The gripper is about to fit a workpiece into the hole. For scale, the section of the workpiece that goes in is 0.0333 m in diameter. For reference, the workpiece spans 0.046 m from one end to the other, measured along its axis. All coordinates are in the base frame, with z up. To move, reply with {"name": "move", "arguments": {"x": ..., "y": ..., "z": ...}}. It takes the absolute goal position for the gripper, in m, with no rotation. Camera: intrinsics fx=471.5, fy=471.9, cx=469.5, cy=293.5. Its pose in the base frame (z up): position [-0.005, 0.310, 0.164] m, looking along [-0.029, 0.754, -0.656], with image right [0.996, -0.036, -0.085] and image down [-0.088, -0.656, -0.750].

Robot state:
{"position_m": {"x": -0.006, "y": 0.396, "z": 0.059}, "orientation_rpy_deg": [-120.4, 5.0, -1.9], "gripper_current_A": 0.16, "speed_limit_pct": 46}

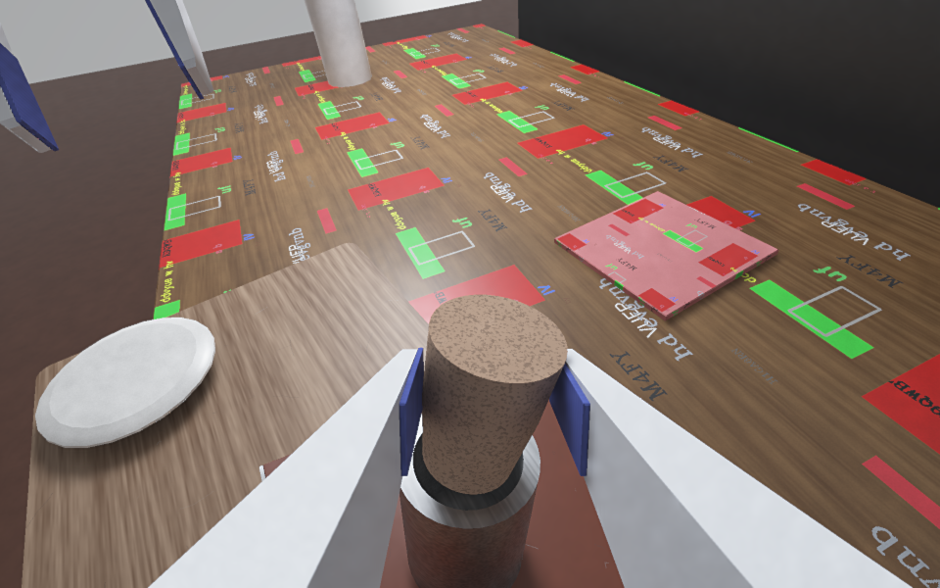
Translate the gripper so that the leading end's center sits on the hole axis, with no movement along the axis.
{"name": "move", "arguments": {"x": -0.006, "y": 0.397, "z": 0.059}}
